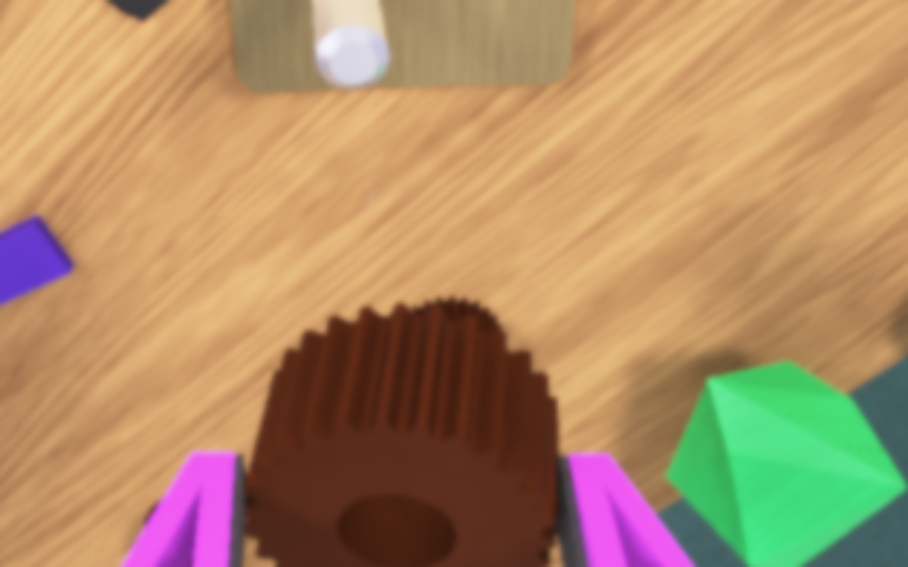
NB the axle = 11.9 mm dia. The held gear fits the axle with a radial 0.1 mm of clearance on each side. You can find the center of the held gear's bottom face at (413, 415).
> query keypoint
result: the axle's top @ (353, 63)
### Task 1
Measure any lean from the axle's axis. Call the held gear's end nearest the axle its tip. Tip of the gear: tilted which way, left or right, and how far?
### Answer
11° to the right

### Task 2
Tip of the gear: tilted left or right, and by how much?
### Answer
Right by 11°

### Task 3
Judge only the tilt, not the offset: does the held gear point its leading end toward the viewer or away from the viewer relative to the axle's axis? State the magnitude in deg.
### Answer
Toward, 1 deg

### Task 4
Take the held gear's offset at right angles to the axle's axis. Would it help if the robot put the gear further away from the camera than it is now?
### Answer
No

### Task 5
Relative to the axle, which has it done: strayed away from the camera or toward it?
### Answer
away

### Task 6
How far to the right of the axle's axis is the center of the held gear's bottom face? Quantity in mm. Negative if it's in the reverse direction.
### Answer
2.1
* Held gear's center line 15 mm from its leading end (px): (398, 519)
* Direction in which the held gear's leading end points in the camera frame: [0.16, -0.78, 0.61]
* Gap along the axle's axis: 81.5 mm
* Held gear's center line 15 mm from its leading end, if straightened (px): (425, 516)
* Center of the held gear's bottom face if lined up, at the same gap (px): (391, 393)
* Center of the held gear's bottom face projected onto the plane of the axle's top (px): (368, 80)
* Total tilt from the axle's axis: 11 deg
